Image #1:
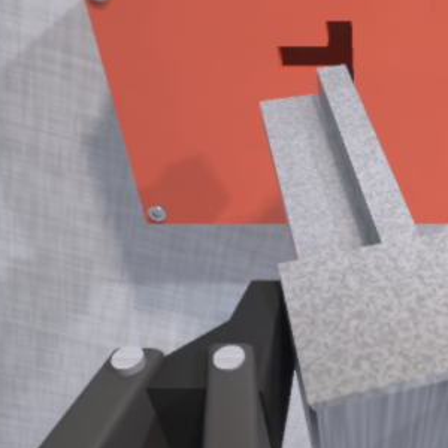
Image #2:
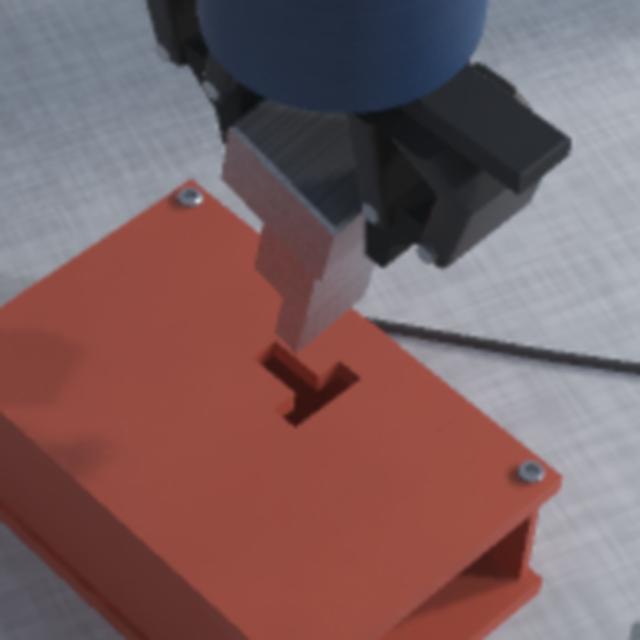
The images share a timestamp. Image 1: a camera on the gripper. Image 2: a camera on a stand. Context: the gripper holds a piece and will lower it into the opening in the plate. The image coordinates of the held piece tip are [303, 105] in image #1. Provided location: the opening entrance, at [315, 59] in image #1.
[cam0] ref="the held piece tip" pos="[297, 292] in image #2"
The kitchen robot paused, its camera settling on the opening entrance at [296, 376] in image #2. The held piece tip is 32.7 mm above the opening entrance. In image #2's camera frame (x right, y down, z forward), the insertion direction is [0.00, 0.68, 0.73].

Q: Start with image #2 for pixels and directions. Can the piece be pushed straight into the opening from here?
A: No. Swing the piece's back end 3.7° left and 19.9° away from the camera, pivoting on its tip. Move the piece 1.0 mm right and 0.8 mm away from the camera. Then push it straight in.
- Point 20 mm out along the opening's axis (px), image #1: [308, 83]
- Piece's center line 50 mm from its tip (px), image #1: [347, 238]
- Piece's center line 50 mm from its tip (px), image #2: [317, 214]
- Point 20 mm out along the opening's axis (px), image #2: [299, 324]
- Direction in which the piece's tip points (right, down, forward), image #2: [-0.03, 0.38, 0.92]
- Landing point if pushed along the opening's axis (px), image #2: [292, 378]
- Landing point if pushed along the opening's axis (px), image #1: [315, 63]
